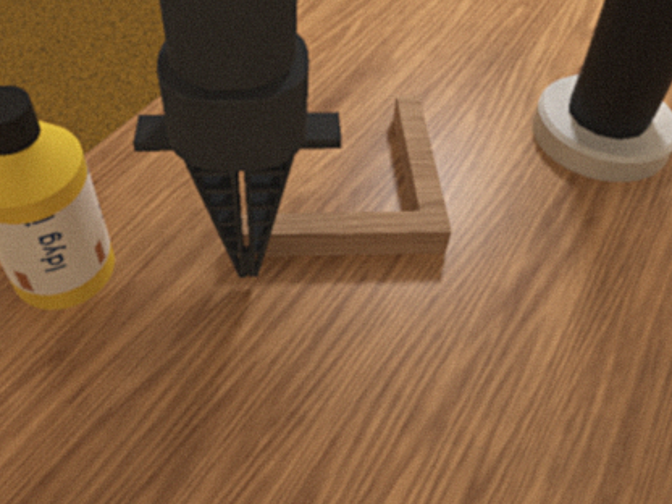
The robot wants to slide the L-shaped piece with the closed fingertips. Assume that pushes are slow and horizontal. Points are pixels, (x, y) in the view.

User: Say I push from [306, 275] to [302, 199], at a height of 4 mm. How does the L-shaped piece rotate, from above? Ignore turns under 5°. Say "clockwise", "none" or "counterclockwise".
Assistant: clockwise
